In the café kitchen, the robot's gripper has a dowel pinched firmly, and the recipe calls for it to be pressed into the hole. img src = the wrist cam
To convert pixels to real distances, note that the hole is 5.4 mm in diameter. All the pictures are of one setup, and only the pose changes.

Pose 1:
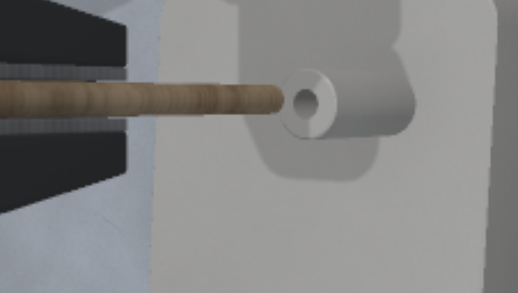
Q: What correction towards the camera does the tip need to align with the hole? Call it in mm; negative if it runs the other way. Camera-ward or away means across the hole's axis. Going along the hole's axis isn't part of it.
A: 1.5

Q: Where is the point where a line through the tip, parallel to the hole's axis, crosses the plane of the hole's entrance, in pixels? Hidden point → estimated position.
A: [298, 99]

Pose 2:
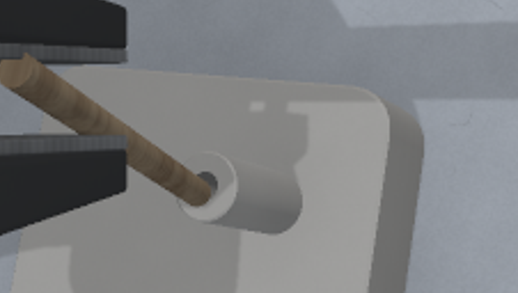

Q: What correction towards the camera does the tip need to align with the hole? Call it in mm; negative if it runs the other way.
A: 0.7

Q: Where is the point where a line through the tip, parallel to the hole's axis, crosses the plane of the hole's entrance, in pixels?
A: [199, 193]

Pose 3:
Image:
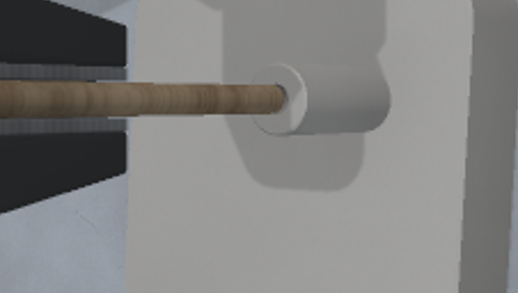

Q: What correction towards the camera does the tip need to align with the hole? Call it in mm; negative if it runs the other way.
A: 0.0

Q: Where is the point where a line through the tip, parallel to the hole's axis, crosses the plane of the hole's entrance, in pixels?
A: [275, 99]

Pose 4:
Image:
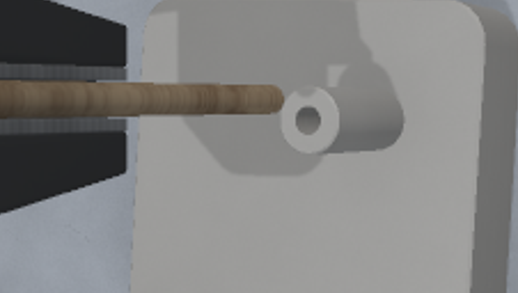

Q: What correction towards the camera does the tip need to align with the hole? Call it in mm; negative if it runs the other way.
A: -0.9

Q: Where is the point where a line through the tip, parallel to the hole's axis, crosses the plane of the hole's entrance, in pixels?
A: [312, 100]

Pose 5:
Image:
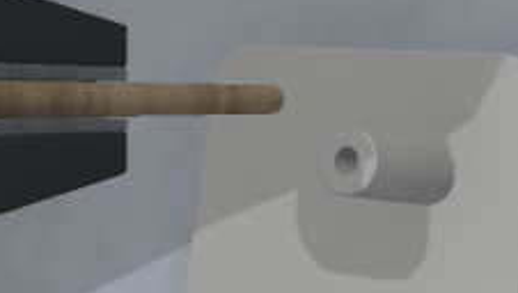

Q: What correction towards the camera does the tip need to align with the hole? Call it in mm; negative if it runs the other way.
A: 4.8

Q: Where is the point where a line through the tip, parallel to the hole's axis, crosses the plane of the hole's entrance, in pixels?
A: [333, 112]

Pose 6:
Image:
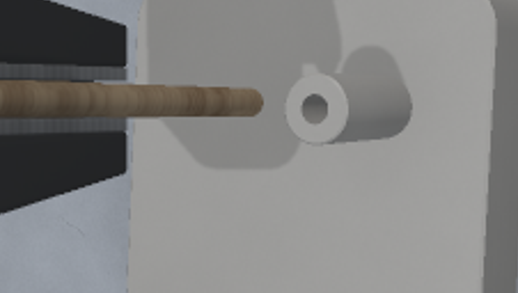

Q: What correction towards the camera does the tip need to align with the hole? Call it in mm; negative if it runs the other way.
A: 8.7

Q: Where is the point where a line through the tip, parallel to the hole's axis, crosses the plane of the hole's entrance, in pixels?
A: [272, 102]

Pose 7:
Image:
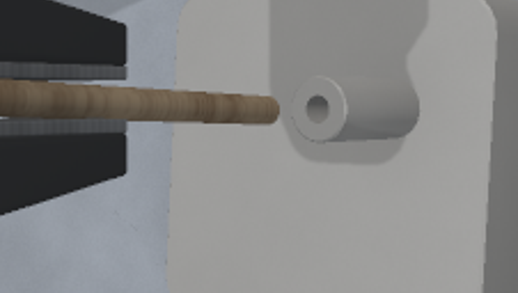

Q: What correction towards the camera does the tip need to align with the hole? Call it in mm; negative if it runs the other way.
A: -3.6

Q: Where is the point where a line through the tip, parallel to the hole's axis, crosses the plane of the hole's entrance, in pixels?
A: [333, 109]

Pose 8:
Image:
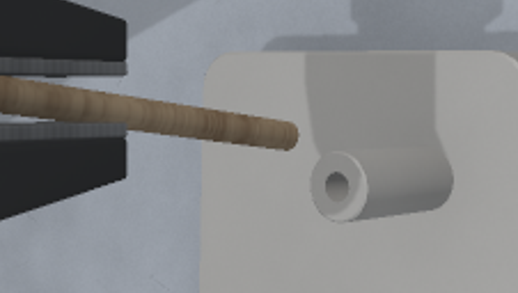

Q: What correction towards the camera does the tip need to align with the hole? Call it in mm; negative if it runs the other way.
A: 0.7

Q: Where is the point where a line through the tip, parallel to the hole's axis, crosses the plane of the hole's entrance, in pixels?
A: [329, 134]
